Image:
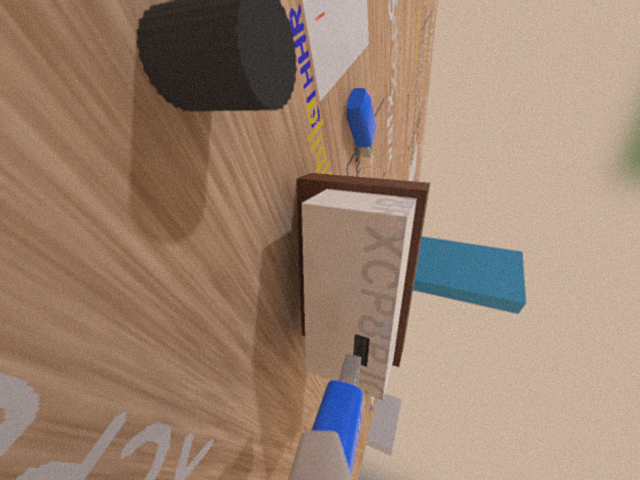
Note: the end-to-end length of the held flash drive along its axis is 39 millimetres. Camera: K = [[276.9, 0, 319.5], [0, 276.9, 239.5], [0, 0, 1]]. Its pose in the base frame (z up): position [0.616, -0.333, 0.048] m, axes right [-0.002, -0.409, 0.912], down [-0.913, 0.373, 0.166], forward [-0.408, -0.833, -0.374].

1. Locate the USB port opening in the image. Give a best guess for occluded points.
(360, 350)
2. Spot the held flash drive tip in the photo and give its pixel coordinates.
(352, 370)
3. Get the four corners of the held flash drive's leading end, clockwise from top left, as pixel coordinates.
(346, 353), (361, 356), (358, 387), (344, 384)
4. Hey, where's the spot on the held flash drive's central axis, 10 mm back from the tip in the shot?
(345, 397)
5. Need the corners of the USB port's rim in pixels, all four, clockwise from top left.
(354, 333), (370, 338), (367, 367), (352, 362)
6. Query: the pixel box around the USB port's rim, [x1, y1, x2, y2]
[352, 333, 370, 367]
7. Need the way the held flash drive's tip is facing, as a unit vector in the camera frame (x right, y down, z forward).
[0.29, -0.31, 0.91]
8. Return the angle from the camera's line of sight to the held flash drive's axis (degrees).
44°
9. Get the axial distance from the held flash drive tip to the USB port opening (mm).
8.6 mm
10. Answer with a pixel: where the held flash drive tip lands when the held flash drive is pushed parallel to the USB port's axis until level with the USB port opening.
(360, 350)
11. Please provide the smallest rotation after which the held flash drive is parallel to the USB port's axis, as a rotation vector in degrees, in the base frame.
[-7, 0, 5]
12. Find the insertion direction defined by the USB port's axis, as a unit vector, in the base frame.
[-0.01, -1.00, 0.00]
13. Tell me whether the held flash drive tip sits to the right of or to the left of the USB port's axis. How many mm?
Left, 0.1 mm
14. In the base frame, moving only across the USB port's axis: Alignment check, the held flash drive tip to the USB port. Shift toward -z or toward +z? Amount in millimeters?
+z, 0.1 mm
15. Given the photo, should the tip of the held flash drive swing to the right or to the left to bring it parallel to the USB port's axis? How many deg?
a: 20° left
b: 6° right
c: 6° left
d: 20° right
b
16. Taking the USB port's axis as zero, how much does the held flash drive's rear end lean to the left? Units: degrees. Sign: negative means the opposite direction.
-6
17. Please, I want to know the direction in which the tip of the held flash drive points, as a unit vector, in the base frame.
[-0.09, -0.99, -0.12]
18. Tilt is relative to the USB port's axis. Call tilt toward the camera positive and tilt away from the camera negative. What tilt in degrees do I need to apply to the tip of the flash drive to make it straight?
+6°
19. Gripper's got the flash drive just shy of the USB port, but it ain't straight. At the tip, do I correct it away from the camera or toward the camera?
Toward
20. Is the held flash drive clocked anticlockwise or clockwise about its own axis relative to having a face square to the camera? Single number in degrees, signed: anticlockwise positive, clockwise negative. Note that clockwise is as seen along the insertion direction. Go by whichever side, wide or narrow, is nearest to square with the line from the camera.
7
